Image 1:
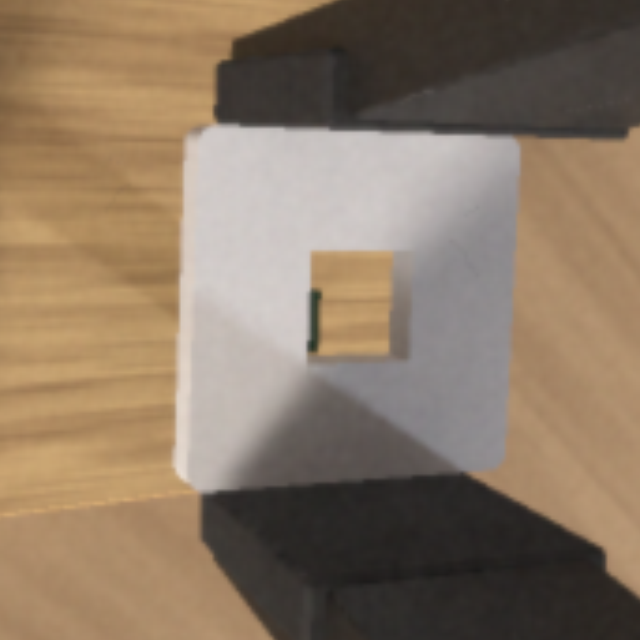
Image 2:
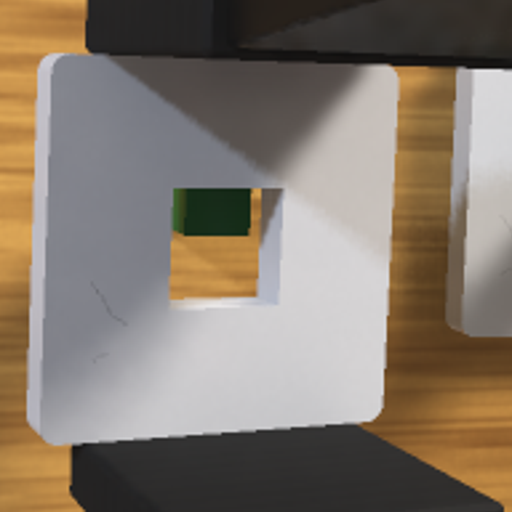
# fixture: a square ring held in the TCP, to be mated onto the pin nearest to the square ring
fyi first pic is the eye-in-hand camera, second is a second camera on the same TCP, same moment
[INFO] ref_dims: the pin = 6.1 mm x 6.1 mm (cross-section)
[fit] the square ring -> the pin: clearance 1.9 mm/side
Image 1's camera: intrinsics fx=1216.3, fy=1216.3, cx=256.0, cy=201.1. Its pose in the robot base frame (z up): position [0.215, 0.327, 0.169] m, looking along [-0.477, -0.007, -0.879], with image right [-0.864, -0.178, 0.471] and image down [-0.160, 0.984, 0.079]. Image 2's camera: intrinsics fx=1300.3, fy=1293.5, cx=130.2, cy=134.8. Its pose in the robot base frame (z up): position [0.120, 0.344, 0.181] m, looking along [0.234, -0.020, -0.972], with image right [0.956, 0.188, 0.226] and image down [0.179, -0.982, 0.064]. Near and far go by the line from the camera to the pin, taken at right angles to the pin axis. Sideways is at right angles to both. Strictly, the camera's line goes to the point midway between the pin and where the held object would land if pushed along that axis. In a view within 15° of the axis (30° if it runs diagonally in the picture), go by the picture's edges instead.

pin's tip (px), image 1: (292, 323)
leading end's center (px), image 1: (341, 300)
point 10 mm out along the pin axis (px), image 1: (349, 343)
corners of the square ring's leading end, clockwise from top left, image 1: (184, 124), (497, 135), (481, 457), (172, 479)
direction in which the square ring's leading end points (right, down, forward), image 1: [-0.35, -0.07, 0.93]
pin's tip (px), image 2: (218, 201)
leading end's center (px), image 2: (206, 240)
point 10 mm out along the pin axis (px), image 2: (254, 215)
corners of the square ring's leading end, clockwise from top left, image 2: (37, 52), (374, 64), (358, 408), (24, 432)
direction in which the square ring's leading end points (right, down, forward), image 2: [-0.35, -0.07, 0.93]
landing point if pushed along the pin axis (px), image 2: (191, 233)
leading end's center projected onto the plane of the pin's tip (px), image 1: (314, 292)
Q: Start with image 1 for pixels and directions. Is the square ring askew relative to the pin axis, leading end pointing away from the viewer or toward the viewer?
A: away
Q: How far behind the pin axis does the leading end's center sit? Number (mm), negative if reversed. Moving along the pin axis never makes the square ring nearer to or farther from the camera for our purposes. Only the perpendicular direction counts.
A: 1
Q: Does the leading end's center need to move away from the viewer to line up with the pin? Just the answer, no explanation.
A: no
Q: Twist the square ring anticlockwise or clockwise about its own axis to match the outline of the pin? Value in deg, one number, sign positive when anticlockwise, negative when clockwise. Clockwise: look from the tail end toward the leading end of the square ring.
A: 0
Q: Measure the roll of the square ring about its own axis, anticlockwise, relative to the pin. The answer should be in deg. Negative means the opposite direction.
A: 0
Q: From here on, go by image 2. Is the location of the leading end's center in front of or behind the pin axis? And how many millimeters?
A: in front, 1 mm
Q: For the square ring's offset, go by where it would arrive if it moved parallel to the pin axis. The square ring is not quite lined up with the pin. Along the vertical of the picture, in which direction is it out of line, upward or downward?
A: Downward
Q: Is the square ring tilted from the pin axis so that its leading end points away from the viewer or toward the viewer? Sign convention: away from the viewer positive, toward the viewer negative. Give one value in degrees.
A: -7
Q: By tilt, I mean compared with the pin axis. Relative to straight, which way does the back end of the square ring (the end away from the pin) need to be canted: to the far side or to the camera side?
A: Camera side
